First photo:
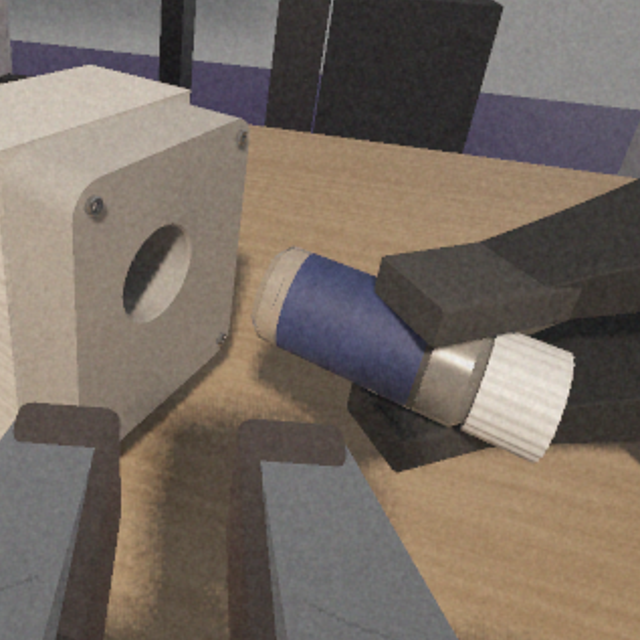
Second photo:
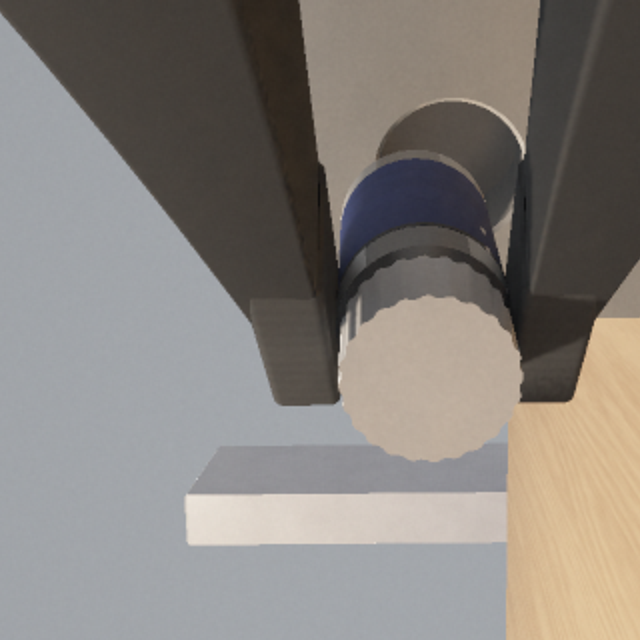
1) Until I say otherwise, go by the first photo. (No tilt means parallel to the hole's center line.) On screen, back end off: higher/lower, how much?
Higher, 2°
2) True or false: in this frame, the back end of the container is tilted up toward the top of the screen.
True
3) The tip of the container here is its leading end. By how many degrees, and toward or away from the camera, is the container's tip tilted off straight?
5 degrees, toward the camera.
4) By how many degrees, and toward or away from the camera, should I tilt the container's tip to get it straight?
5 degrees, away from the camera.
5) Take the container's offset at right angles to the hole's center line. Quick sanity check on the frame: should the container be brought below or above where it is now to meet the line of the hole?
Below
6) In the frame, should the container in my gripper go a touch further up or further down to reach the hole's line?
down
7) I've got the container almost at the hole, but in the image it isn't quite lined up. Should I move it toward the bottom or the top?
bottom
